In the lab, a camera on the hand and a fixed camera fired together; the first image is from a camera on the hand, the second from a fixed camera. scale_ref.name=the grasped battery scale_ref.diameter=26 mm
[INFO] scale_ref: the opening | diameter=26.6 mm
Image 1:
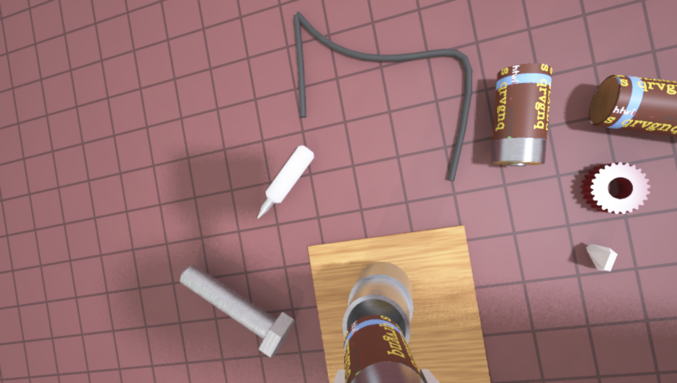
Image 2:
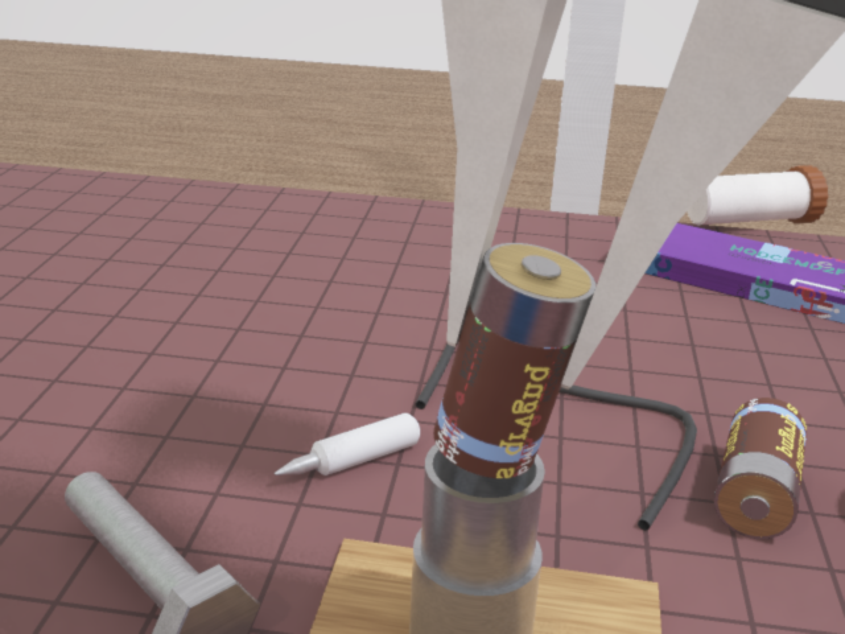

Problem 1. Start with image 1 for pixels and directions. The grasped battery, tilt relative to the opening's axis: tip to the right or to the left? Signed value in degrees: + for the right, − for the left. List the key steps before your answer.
Tip at (374, 344)
20 mm back along its center line: (380, 371)
If it were straight, that would be at (369, 370)
The difference has a component of 10.5 px to the right
At about 2.83 px/mm, that's 10.5 / 2.83 = 3.7 mm
Its rear end leans asin(3.7 / 20) = 11° that way, so its tip points to the left
=> -11

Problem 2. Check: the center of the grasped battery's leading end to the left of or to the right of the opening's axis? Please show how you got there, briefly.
Tip at (374, 344), opening at (375, 328)
Gap along the axis ≈ 8.8 mm
Pushed straight in, it lands at (376, 335)
Its miss has a component of 1.7 px to the right
Scale that way ≈ 2.27 px/mm
Offset = 1.7 / 2.27 = 0.7 mm
=> right

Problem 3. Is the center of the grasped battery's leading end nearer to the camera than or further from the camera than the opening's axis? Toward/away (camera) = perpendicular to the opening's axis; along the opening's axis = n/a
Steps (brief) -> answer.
Image 1: tip at (374, 344), opening at (375, 328)
Image 2: tip at (484, 444), opening at (484, 465)
Let g be the gap along the axis, d the offset away from image 1's camera, and s the offset to the right in image 1
s ≈ 0.7 mm
In image 1 it looks 6.5 mm out along the axis: 0.4 g + 0.92 d - 0.01 s = 6.5
In image 2 it looks 5.2 mm out along the axis: 0.81 g - 0.54 d - 0.23 s = 5.2
Solving: g = 8.8 mm, d = 3.3 mm
=> further
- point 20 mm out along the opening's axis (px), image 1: (371, 349)
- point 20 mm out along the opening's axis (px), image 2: (490, 398)
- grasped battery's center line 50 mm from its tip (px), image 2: (540, 270)
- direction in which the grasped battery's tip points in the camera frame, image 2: [-0.22, 0.84, 0.50]
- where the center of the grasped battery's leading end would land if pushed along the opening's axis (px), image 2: (481, 473)

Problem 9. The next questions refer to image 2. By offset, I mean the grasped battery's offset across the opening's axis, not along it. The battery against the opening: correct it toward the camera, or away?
away

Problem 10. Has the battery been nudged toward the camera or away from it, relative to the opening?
Toward it
